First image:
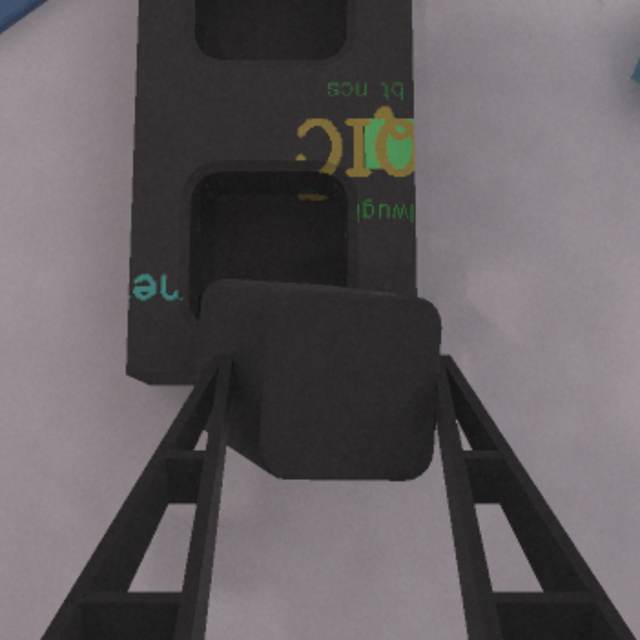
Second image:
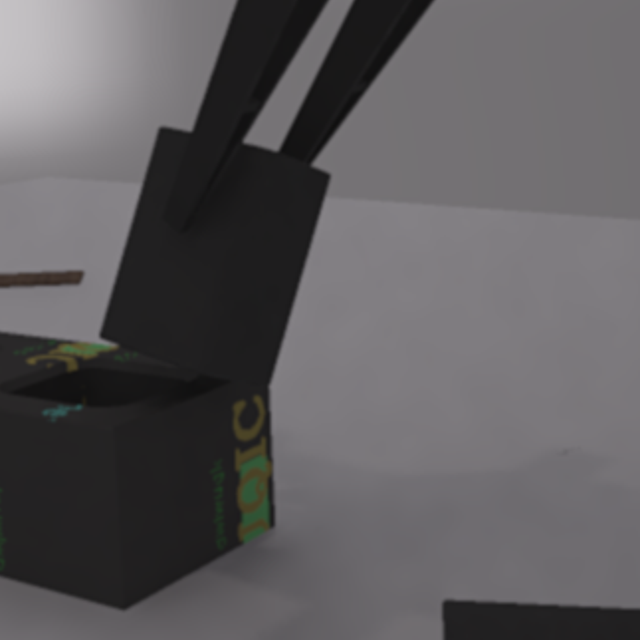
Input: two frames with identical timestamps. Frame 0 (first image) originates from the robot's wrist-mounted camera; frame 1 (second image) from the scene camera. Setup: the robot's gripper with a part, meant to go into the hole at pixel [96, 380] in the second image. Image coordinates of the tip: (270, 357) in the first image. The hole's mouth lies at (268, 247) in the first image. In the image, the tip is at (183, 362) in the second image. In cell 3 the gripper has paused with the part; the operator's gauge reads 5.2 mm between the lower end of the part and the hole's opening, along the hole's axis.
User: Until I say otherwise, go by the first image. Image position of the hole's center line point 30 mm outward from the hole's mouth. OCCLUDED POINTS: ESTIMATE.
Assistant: (259, 211)

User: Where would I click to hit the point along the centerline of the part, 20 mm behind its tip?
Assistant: (310, 371)

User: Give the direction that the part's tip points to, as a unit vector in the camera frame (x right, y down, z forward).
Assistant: [-0.32, 0.04, 0.95]

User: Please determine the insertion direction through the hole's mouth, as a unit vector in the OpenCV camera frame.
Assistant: [0.00, 0.22, 0.98]

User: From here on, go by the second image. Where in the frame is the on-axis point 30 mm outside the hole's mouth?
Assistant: (86, 214)

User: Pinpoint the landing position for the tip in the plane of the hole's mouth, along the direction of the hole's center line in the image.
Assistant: (185, 392)

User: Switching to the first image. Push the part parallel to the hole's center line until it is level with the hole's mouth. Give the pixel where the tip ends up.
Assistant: (271, 360)

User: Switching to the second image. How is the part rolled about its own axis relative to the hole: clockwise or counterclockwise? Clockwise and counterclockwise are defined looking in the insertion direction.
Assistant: Clockwise

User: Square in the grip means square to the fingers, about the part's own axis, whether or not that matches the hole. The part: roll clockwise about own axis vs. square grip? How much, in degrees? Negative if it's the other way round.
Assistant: +4

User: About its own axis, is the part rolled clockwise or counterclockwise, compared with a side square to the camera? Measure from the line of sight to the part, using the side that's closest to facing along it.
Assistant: Clockwise

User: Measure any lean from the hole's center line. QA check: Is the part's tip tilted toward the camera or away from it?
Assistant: The tip is tilted 9° toward the camera.

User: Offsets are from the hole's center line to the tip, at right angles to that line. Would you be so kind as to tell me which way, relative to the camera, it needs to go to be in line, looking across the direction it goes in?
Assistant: Away from the camera

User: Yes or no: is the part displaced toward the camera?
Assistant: Yes

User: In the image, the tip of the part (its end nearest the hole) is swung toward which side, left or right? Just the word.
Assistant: left

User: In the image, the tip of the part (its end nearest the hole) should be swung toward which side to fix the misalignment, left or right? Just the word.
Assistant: right
